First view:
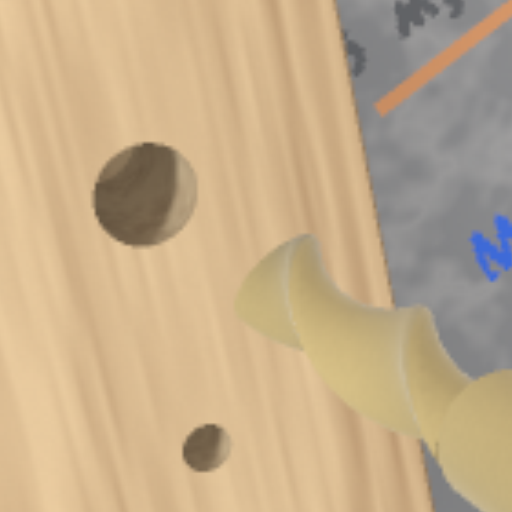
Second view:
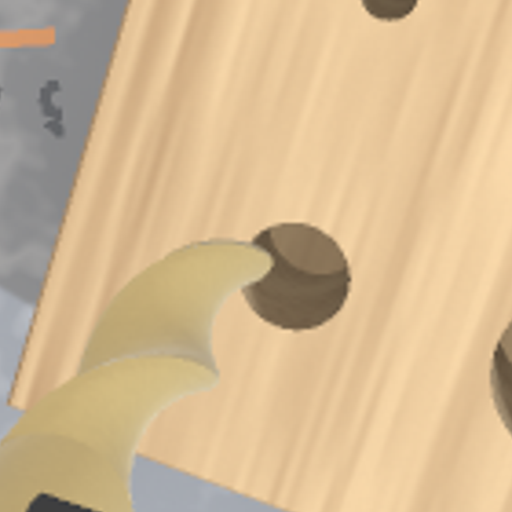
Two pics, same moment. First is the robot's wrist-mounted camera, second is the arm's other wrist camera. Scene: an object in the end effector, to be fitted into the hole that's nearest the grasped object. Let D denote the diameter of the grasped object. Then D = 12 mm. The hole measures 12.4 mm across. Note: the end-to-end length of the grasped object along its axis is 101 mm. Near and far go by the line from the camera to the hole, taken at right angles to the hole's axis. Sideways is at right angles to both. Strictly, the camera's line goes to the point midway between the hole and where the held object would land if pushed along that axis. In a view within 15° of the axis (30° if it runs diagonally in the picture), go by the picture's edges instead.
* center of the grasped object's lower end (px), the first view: (276, 277)
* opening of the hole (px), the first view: (146, 195)
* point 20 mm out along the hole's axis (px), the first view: (199, 249)
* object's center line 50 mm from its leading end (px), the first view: (469, 414)
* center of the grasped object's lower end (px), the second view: (214, 266)
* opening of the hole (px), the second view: (294, 276)
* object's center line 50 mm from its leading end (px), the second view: (78, 472)
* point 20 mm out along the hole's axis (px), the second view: (269, 326)
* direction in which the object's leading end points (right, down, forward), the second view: [0.31, -0.23, 0.92]
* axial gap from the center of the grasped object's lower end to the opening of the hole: 22 mm
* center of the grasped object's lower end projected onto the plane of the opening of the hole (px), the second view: (247, 216)
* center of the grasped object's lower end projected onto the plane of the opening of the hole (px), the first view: (211, 215)
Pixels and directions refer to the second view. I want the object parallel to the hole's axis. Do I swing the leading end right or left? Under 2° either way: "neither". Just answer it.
neither
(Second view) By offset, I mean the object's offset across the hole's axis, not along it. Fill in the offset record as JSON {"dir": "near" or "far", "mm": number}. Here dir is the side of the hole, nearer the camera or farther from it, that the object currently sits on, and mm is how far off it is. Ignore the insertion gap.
{"dir": "near", "mm": 3}
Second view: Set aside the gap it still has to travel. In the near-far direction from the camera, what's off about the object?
It's too near the camera.
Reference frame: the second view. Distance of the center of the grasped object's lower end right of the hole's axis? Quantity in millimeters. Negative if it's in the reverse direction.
-8
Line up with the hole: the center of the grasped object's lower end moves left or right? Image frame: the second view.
right
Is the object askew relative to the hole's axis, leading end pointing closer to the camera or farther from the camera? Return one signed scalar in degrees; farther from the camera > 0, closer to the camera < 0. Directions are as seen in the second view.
-5
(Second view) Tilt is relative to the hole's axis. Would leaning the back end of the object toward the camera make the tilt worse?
No
